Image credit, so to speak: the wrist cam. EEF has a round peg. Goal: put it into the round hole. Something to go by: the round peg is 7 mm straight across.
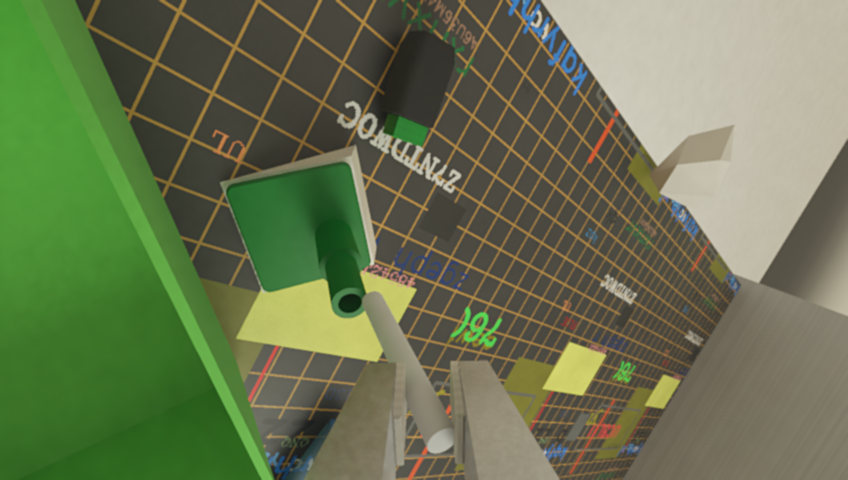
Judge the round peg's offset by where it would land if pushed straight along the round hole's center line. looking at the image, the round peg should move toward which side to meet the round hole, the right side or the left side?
the left side
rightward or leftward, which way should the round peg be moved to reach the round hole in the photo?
leftward
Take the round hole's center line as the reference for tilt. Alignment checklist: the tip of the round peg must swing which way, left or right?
right
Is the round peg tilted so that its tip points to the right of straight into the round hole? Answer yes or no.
no
